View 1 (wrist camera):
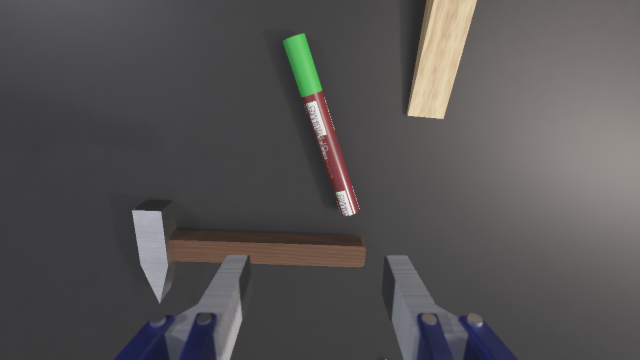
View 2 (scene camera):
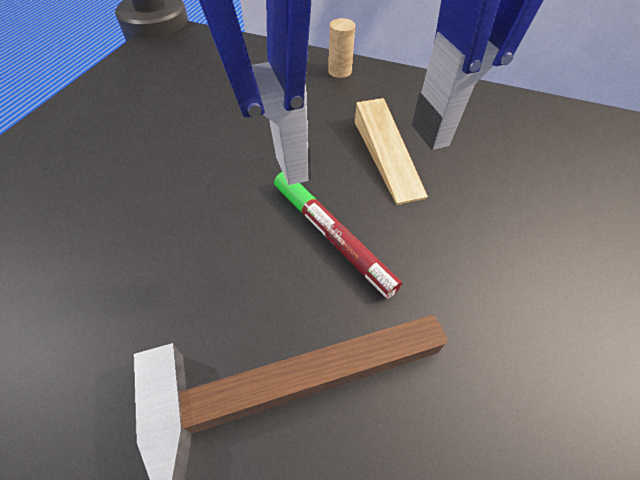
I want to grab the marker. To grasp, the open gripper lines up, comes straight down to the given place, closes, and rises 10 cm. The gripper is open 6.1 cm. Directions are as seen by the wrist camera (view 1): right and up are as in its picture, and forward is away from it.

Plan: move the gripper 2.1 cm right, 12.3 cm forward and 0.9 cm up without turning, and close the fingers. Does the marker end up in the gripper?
No.

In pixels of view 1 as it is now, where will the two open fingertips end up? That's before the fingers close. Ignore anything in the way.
(306, 221) and (378, 221)

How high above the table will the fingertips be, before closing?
0.8 cm

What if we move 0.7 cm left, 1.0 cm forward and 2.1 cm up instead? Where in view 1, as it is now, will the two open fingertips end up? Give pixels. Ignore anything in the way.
(241, 224) and (364, 225)

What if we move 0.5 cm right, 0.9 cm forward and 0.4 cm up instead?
(265, 261) and (389, 261)

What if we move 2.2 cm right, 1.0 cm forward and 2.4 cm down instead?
(299, 316) and (421, 316)

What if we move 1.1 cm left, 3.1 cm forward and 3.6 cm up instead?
(243, 194) and (352, 194)
